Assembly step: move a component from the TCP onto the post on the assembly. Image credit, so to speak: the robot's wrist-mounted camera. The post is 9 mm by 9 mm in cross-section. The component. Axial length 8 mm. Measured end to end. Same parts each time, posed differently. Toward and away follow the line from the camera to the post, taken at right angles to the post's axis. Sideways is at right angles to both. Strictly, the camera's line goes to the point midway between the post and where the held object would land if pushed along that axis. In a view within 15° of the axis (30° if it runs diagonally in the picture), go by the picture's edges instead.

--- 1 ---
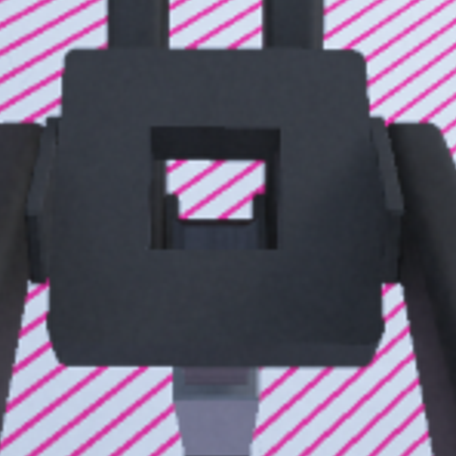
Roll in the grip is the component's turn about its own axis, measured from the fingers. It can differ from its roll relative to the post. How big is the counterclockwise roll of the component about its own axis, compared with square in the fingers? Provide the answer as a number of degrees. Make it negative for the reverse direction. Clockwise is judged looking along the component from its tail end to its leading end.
0

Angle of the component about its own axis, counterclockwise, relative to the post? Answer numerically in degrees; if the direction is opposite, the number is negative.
0

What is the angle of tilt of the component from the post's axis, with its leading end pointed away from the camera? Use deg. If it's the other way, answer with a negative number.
-6

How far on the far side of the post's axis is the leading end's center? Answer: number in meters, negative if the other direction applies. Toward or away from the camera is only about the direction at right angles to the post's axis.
+0.0035

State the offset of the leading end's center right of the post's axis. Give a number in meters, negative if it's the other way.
-0.0001
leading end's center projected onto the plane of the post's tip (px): (213, 224)

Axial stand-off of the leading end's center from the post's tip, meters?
Hard to tell from nearly end-on: roughly 0.0000 to 0.0110 m. A side view would settle it.

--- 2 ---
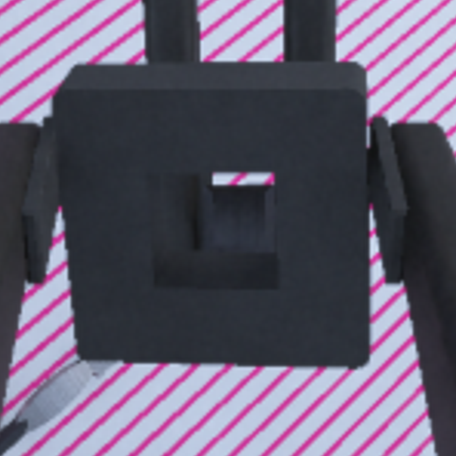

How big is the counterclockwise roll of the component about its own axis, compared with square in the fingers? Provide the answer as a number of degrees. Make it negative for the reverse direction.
+3

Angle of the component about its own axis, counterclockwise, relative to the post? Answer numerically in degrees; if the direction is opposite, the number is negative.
0

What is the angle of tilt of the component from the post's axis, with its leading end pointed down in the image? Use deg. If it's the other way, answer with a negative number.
-31

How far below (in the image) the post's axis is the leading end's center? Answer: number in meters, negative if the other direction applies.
-0.0010

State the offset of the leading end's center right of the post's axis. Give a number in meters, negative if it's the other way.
-0.0013
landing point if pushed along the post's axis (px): (229, 211)

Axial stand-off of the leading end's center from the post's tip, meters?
Hard to tell from nearly end-on: roughly 0.0130 to 0.0300 m. A side view would settle it.

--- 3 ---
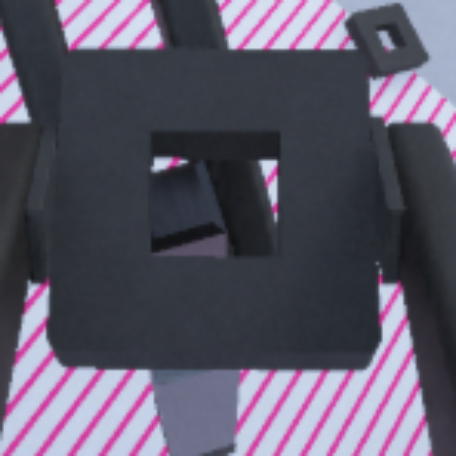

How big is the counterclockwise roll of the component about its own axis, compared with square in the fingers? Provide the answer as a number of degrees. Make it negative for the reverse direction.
0

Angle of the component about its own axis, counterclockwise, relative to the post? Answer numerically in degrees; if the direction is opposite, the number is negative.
-17

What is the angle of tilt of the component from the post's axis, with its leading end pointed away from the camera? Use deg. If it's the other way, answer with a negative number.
0

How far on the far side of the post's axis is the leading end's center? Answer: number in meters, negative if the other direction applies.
-0.0021

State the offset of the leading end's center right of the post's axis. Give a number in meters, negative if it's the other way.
+0.0042
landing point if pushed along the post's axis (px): (214, 218)
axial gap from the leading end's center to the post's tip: 0.0002 m

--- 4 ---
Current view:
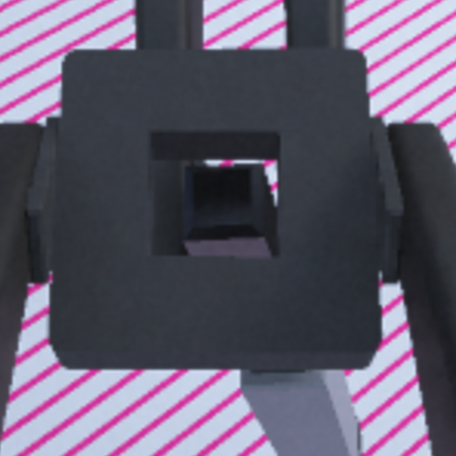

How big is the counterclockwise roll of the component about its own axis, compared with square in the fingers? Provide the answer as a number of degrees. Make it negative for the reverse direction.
0

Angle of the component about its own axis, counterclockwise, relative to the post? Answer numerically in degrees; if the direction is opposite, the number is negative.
0

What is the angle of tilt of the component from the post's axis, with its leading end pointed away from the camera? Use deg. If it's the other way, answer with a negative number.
+6

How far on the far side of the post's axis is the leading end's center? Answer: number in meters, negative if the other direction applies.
-0.0035

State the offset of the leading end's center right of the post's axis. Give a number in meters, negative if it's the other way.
-0.0016
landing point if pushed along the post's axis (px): (219, 230)
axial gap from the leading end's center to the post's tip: 0.0034 m

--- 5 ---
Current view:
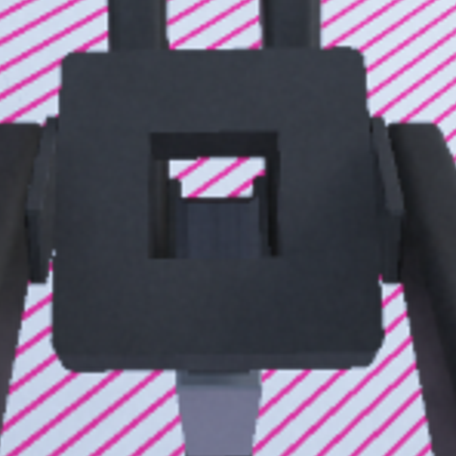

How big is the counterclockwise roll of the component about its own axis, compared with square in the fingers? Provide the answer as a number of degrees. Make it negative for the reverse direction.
+1

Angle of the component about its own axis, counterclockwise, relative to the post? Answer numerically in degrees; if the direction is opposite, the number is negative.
0

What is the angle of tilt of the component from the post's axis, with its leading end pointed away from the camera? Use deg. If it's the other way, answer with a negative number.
0

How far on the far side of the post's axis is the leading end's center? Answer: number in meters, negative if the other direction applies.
+0.0006

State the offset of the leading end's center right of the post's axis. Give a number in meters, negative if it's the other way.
-0.0004
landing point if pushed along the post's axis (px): (215, 226)
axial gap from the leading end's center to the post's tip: 0.0030 m

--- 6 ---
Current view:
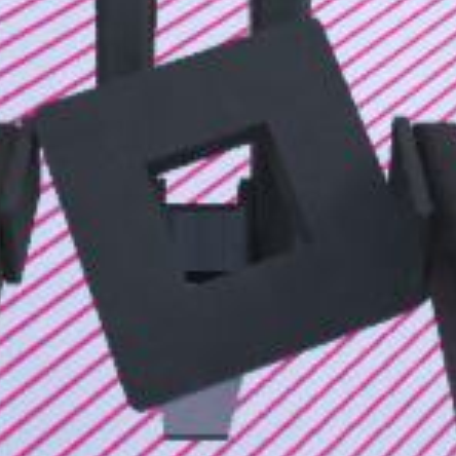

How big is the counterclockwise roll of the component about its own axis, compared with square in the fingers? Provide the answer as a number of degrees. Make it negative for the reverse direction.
+20

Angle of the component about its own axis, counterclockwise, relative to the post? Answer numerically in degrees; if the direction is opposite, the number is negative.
+21

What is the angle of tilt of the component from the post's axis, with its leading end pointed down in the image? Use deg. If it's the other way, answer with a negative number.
-5

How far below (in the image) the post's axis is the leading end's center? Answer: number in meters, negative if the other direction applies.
-0.0022

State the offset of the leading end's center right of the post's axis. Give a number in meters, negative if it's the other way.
+0.0022
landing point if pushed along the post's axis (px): (224, 221)

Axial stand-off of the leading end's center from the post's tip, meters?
Hard to tell from nearly end-on: roughly 0.0000 to 0.0100 m. A side view would settle it.

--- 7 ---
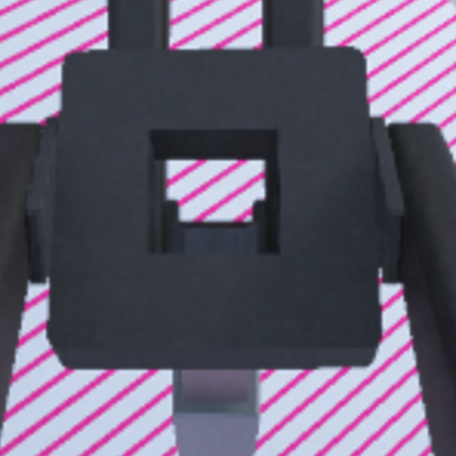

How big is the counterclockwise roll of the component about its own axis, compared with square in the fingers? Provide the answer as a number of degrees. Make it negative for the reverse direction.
0

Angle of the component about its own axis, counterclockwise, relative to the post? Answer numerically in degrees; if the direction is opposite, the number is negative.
0

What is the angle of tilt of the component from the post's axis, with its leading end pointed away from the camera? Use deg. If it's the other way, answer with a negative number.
-1

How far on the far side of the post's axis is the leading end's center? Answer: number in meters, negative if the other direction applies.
+0.0037

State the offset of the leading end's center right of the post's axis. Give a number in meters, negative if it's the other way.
+0.0001
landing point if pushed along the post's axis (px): (215, 223)
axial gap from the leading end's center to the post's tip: 0.0016 m

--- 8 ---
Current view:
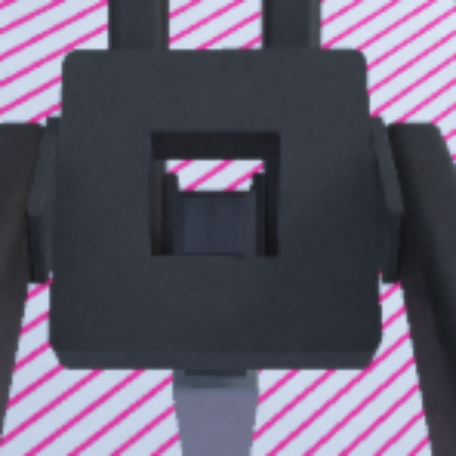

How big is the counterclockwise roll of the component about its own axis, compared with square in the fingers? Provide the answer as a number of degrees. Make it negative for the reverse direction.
0

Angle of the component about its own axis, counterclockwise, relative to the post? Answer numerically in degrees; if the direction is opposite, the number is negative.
0

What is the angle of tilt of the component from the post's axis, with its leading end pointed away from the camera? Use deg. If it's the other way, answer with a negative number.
0

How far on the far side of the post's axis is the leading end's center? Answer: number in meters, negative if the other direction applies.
0.0000

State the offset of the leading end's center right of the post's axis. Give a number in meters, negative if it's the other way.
0.0000
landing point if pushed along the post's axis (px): (214, 225)
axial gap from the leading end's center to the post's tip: 0.0023 m
